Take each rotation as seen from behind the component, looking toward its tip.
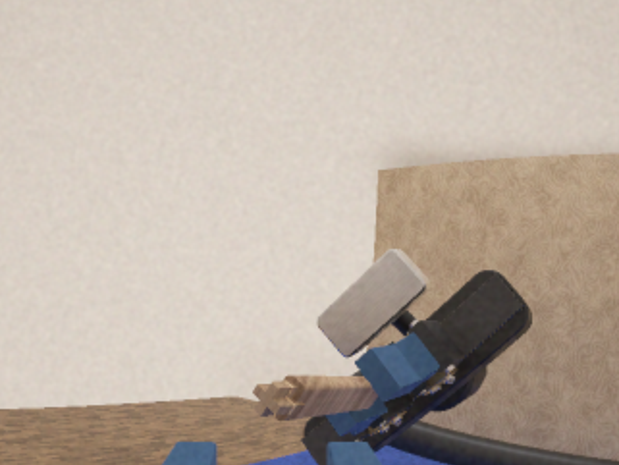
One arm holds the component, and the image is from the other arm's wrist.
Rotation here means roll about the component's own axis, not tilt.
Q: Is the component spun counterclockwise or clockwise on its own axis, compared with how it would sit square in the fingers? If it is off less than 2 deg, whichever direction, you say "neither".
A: clockwise
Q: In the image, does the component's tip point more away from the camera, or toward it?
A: toward
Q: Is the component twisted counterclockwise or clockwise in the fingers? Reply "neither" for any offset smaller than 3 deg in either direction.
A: clockwise
